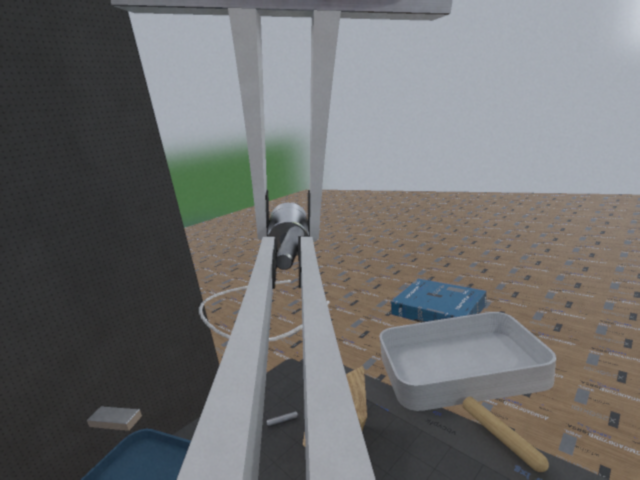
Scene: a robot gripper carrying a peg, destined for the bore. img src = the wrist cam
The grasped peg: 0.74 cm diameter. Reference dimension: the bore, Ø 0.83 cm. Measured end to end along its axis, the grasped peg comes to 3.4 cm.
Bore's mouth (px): (288, 239)
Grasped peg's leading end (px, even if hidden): (296, 233)
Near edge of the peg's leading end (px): (296, 227)
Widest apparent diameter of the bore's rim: 17 px
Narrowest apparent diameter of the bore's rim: 15 px
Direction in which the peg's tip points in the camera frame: [0.10, -0.35, 0.93]
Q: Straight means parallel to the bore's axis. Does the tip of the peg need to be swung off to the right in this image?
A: No.
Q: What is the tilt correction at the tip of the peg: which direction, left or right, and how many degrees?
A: Left, 9°
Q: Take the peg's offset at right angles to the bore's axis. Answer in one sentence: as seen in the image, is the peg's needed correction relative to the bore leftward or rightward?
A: Its needed correction is leftward.
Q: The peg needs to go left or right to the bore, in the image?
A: Left
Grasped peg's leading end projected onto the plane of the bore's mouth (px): (296, 226)
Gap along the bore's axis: 8.0 mm
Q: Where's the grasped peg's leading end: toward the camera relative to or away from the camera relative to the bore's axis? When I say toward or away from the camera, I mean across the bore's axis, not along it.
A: Toward
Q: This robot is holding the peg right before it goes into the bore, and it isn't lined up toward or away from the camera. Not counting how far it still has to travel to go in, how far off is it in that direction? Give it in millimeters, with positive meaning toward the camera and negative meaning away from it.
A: +7.6 mm
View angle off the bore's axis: 28°
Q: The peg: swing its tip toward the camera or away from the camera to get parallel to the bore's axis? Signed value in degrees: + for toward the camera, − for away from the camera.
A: +8
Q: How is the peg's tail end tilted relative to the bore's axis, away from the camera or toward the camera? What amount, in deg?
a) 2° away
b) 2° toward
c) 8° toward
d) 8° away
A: c
